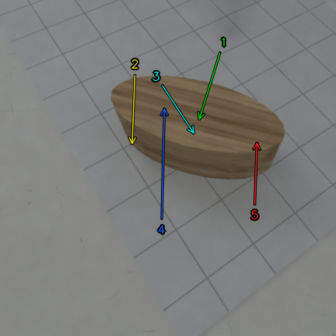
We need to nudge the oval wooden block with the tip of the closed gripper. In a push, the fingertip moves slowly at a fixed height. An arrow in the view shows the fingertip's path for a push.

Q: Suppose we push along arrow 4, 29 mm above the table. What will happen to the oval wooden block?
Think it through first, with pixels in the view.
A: The push goes from (161, 218) to (164, 108).
In the view, it goes mostly up.
The center of mass is at (197, 129). Projected to the push's height, it's at (196, 119).
The push's line passes left of the center of mass.
Pushing up, left of the center of mass, turns it clockwise.
Answer: It slides, and turns clockwise by about 40° (seen from above).
